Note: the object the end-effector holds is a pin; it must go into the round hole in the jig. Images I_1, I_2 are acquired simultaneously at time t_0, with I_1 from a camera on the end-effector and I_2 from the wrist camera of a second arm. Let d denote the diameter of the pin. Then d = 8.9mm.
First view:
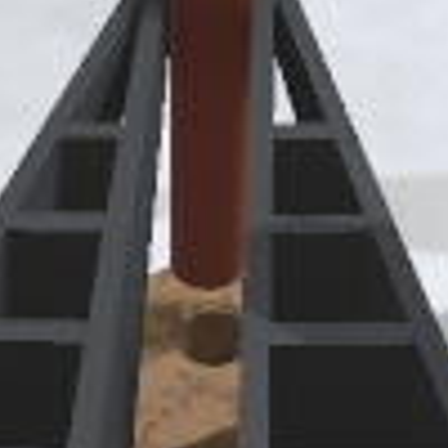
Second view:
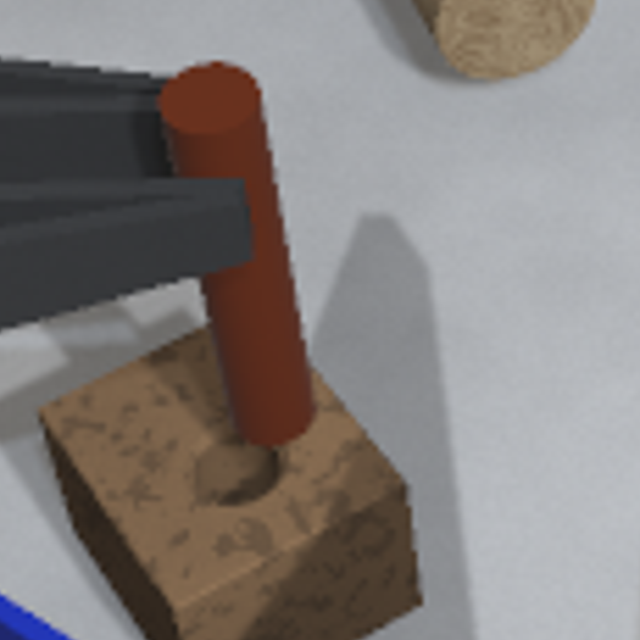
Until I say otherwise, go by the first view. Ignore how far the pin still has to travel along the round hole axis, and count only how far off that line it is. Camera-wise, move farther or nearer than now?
Nearer

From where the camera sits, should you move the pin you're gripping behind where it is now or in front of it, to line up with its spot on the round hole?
In front

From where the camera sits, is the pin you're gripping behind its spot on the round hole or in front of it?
Behind

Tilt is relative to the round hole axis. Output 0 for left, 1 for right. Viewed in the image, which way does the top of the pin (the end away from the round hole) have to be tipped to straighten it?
0

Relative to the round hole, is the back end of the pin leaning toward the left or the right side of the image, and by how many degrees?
Toward the right side, 3 degrees
